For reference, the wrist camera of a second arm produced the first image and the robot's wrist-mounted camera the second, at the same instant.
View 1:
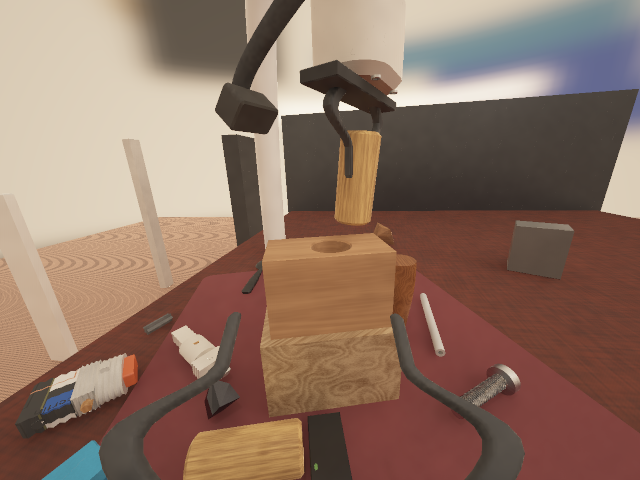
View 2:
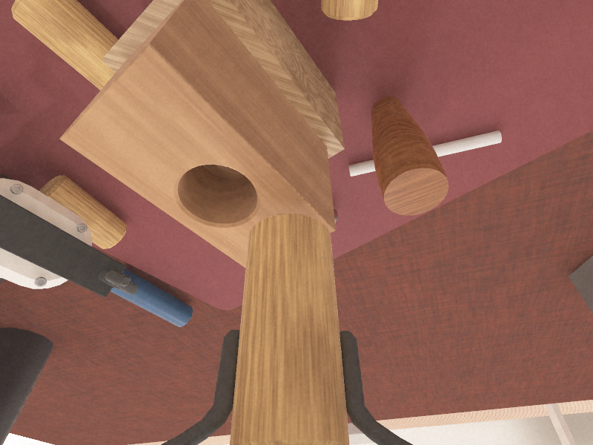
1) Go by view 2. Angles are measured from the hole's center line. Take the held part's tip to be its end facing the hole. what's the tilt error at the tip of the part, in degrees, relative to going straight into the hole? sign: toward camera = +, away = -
+5°
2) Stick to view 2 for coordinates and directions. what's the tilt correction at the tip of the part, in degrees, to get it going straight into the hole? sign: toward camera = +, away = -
-5°
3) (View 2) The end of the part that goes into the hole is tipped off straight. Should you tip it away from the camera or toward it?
away
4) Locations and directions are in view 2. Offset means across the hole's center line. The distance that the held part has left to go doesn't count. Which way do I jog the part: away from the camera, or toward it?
toward
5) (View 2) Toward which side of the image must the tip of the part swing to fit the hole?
Right
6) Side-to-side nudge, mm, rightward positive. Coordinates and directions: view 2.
-24 mm
